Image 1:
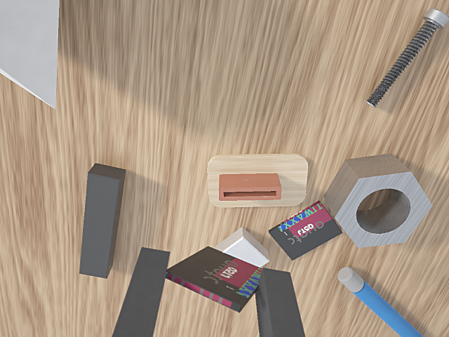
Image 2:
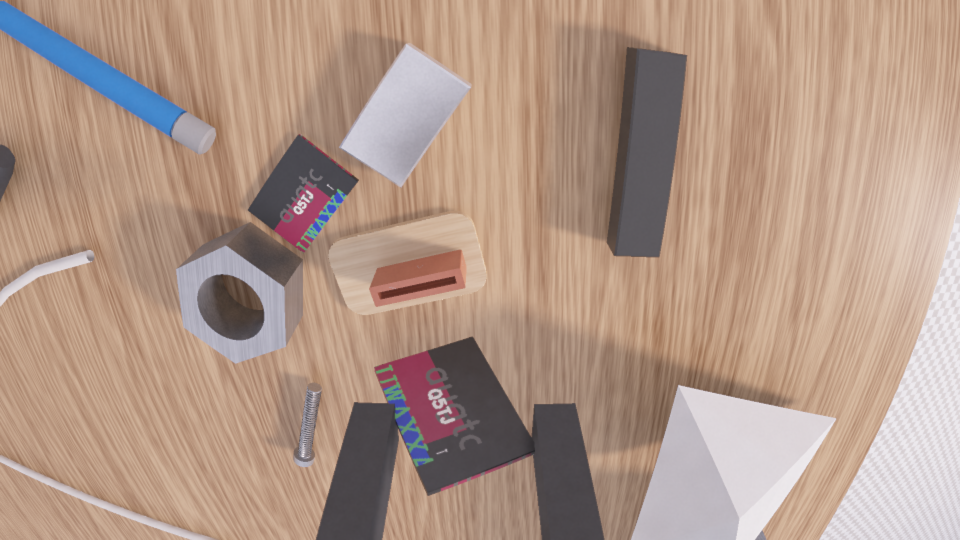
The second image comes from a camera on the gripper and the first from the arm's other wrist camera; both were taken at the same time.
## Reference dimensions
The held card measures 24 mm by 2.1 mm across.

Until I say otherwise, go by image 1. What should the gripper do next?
Tilt the held card's back end 17.8 degrees right and 26.8 degrees farther from the camera, pivoting on its leading end. Twist it 13.5 degrees counterclockwise, as seen from its back end. Move the held card 7.6 mm right and 2.9 mm closer to the camera. Then push it straight in.
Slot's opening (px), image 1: (250, 193)
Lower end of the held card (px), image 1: (237, 260)
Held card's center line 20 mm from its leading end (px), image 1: (216, 277)
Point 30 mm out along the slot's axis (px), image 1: (255, 233)
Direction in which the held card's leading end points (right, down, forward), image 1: [0.35, -0.01, 0.94]
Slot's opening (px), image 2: (416, 288)
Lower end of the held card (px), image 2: (424, 353)
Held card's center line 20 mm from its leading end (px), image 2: (459, 425)
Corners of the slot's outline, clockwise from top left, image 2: (377, 292), (454, 275), (456, 283), (380, 299)
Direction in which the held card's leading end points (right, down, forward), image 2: [-0.42, -0.65, 0.63]
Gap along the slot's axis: 41.5 mm
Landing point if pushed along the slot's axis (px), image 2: (437, 272)
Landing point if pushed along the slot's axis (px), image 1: (234, 200)
